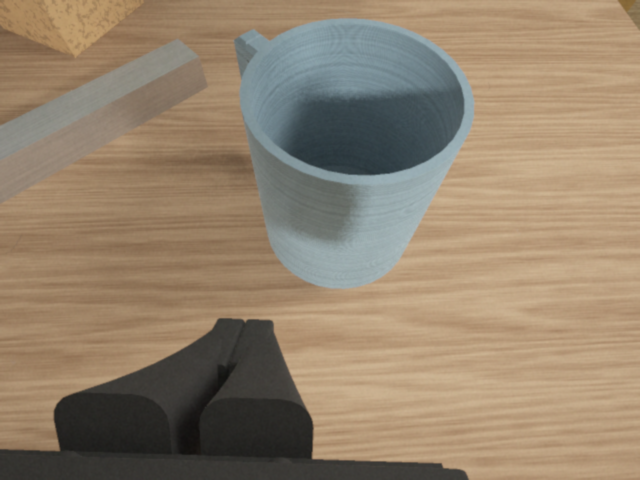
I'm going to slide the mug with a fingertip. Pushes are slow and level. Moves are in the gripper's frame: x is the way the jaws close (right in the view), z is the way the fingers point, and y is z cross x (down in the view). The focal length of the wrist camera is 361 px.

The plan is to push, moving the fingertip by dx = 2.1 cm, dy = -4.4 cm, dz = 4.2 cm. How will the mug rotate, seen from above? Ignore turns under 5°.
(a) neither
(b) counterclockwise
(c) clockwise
a

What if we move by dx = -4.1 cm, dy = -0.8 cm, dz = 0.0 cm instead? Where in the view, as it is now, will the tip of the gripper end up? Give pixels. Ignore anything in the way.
[114, 307]

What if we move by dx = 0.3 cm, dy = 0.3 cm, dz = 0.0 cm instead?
[255, 343]
